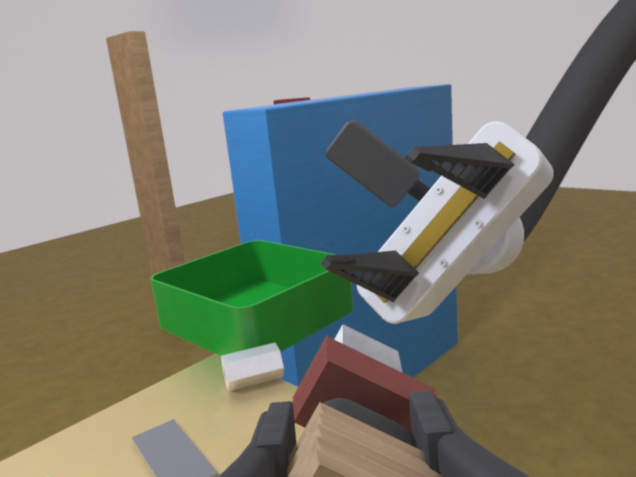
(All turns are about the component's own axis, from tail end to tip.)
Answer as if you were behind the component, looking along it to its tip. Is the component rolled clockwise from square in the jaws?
Yes

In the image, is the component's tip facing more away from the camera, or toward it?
Away

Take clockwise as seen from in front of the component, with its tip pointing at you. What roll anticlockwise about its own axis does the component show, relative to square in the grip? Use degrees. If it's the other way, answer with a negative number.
+31.9

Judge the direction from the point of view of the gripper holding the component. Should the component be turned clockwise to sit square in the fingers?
No

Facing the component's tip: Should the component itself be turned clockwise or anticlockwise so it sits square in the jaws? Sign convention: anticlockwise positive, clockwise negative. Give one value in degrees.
-31.9
